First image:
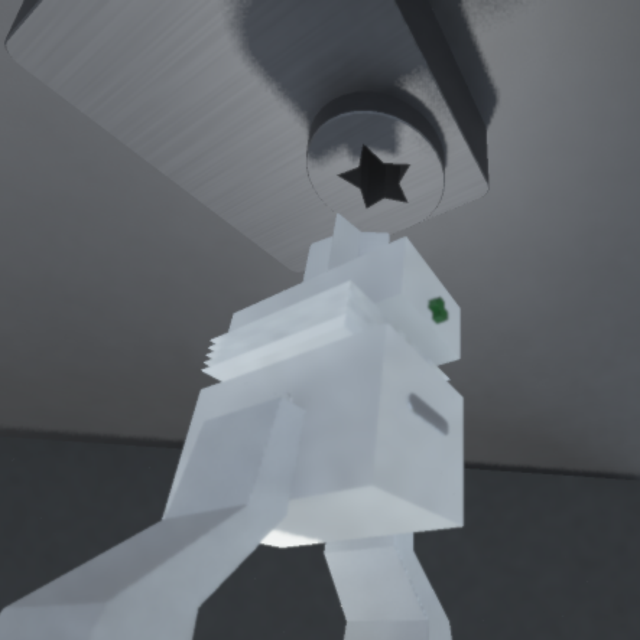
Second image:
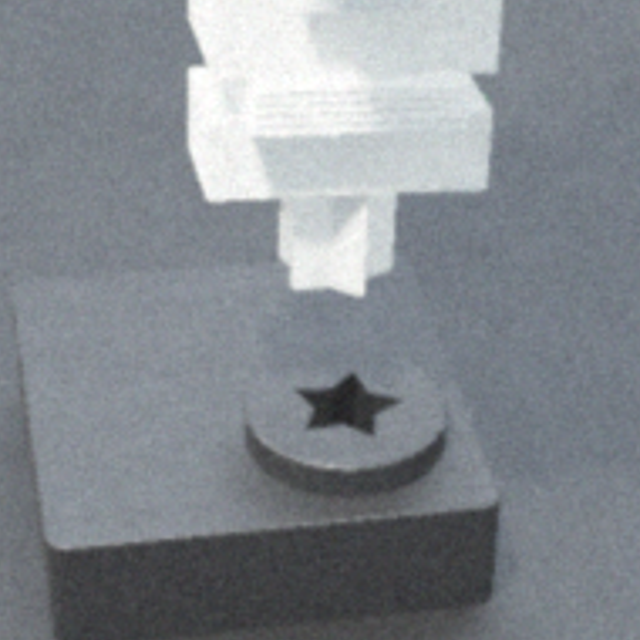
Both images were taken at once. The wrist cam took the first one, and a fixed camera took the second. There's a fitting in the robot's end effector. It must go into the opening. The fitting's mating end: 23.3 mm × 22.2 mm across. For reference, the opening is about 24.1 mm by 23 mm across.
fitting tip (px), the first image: (354, 248)
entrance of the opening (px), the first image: (377, 180)
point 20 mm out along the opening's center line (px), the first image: (374, 230)
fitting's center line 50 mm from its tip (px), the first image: (333, 399)
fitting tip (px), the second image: (333, 272)
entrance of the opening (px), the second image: (346, 405)
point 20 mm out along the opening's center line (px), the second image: (348, 326)
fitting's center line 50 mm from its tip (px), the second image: (341, 36)
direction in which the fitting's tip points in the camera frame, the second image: [-0.07, 0.82, 0.57]
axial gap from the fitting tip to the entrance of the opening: 29.8 mm
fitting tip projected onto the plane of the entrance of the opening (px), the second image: (331, 391)
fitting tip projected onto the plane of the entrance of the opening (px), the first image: (360, 170)
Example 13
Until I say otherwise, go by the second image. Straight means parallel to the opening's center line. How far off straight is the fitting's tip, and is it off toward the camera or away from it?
6.8°, toward the camera
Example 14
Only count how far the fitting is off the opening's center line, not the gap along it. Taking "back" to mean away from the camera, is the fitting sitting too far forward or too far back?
too far back
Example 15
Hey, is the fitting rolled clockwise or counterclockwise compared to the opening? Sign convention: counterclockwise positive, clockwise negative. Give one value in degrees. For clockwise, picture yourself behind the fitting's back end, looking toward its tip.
0.5
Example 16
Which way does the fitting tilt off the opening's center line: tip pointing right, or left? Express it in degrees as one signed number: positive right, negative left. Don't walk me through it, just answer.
-0.8
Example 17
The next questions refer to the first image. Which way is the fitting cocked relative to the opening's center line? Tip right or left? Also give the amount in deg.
right, 2.7°
